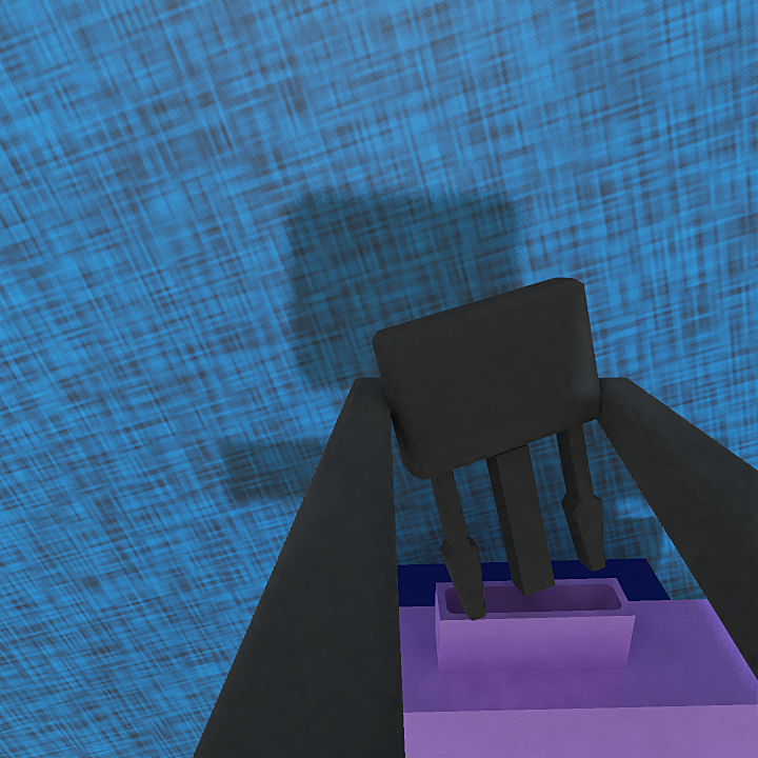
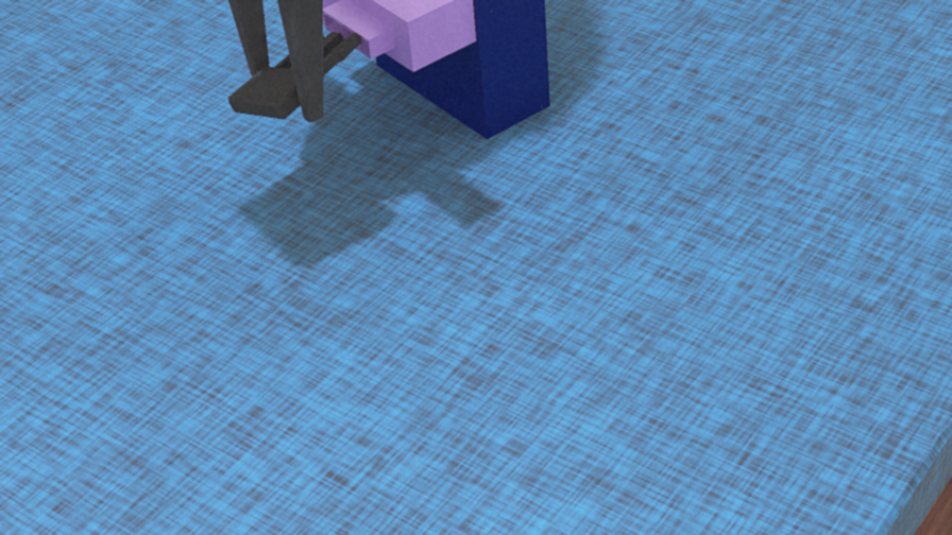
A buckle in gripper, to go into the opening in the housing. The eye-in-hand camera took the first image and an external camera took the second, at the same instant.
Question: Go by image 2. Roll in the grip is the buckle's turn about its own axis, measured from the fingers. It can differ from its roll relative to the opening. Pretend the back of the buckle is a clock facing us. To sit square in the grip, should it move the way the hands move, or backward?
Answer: It should move the way the hands move, 15°.
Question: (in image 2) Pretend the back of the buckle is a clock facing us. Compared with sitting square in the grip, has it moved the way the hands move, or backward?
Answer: It has moved backward, 15°.
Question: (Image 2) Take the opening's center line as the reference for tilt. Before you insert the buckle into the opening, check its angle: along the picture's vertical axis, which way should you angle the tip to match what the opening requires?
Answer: Down
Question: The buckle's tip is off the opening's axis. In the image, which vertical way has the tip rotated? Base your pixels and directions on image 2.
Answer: Up
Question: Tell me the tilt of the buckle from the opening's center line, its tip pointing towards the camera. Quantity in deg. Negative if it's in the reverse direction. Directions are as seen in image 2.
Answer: -5
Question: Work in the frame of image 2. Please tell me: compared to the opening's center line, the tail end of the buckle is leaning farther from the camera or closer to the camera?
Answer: closer
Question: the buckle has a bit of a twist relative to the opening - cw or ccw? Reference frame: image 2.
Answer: ccw
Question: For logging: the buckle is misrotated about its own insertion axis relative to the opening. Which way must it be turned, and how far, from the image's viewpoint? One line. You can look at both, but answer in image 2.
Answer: clockwise 16 degrees
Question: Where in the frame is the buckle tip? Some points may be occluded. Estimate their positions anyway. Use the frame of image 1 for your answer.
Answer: x=533, y=586
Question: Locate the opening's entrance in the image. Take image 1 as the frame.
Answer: x=531, y=598
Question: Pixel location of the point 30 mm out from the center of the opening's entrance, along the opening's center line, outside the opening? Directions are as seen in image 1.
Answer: x=547, y=429
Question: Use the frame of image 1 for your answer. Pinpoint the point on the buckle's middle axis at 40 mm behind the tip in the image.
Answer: x=483, y=338
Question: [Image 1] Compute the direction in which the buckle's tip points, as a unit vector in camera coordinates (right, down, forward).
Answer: [0.24, 0.93, 0.27]
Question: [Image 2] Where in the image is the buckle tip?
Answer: x=339, y=36
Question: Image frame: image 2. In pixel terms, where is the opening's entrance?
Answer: x=345, y=34
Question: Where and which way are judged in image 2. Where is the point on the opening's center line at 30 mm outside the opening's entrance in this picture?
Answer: x=276, y=67
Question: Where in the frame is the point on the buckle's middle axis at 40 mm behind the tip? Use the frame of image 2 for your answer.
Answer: x=263, y=101
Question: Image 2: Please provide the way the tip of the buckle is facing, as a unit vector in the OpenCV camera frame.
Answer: [0.61, -0.63, 0.47]
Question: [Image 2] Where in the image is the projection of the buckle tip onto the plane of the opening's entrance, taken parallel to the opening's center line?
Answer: x=345, y=33
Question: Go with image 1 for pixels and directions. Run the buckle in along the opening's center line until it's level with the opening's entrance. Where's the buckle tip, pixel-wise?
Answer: x=532, y=599
